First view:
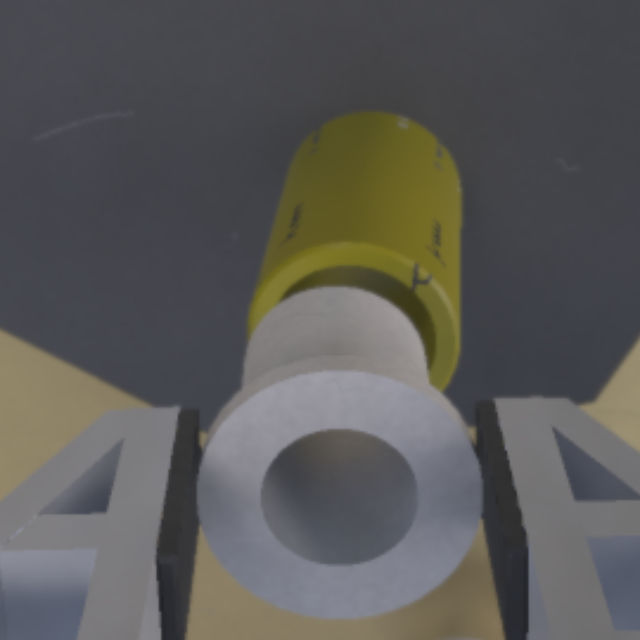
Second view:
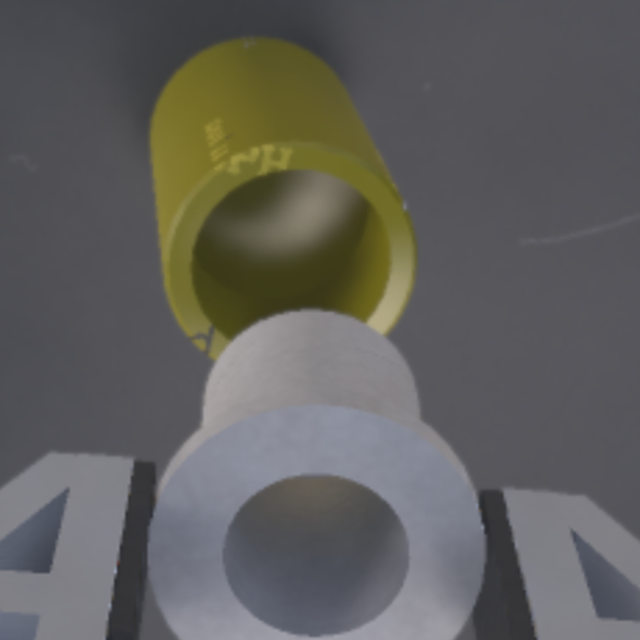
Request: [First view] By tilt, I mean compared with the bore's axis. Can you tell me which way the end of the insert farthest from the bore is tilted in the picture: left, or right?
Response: Right
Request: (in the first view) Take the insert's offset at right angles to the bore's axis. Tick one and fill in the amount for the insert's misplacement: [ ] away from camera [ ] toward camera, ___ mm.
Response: Toward camera, 5.0 mm
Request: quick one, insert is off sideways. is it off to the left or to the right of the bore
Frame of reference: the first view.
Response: to the left
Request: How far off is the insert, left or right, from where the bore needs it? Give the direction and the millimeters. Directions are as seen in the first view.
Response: 1.1 mm left
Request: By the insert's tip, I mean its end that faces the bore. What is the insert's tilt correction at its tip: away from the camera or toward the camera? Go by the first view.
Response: The tip needs 3° toward the camera.
